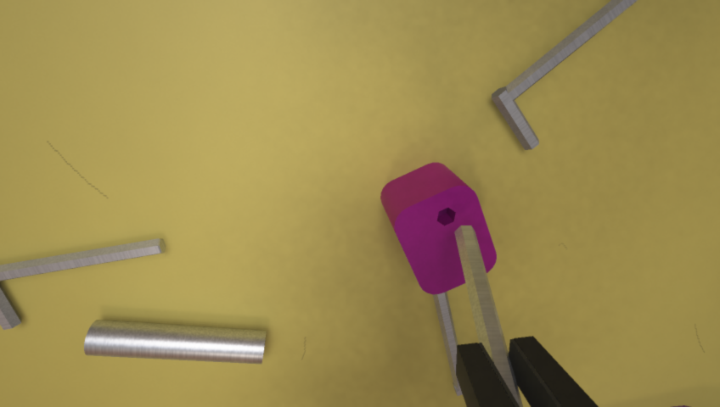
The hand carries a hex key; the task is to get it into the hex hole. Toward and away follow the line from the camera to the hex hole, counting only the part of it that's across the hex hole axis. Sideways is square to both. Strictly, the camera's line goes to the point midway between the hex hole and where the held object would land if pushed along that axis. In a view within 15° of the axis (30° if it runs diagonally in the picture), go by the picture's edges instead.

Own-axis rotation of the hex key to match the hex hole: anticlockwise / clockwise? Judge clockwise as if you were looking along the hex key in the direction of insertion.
anticlockwise
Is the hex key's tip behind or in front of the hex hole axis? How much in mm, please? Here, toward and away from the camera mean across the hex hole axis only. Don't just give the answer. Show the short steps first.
Tip at (464, 230), hex hole at (446, 216)
Gap along the axis ≈ 11.4 mm
Pushed straight in, it lands at (453, 217)
Its miss has a component of 5.4 px away from the viewer
Scale that way ≈ 2.2 px/mm
Offset = 5.4 / 2.2 = 2.5 mm
Answer: 2.5 mm behind
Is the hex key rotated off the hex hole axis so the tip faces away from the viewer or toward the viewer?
toward
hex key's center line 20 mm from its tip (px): (475, 275)
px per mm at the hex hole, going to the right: 2.6
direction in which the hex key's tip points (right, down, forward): [0.02, -0.68, 0.73]
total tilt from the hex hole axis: 22°
